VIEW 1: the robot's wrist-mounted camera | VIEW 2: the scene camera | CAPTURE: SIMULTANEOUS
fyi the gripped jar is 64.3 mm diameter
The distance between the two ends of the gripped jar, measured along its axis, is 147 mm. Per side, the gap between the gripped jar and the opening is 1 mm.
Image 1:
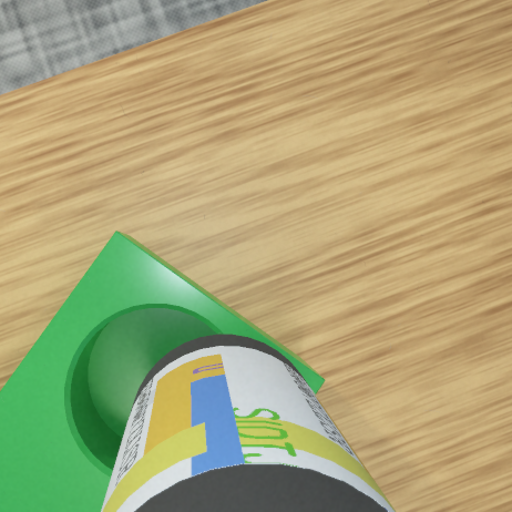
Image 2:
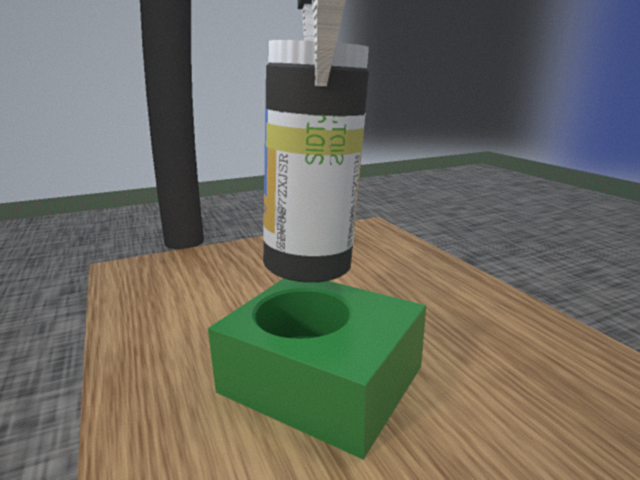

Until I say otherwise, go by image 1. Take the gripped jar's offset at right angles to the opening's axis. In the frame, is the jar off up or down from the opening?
down
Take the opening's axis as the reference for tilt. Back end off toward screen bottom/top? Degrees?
Toward screen bottom, 4°
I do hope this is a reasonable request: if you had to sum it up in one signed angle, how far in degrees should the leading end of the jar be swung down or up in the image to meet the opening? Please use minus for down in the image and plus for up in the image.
-4°
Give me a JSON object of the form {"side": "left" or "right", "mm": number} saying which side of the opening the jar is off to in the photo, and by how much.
{"side": "right", "mm": 24.8}
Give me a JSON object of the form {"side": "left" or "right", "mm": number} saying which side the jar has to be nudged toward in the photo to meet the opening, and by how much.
{"side": "left", "mm": 24.8}
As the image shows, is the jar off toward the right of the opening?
Yes
